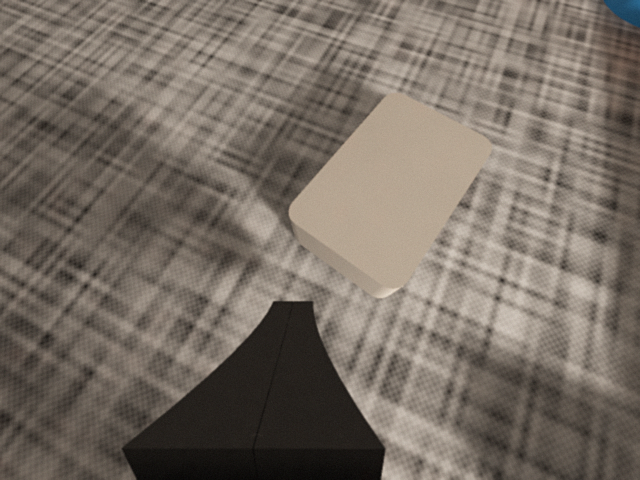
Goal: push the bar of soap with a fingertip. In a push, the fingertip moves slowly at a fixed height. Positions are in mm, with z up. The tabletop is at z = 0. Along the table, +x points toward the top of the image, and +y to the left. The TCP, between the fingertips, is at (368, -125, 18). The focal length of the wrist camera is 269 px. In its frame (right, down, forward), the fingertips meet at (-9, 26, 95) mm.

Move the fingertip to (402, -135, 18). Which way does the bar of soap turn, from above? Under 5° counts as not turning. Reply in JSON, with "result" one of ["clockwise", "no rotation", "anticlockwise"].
{"result": "clockwise"}

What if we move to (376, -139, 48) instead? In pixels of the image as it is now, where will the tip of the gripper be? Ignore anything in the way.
(336, 272)
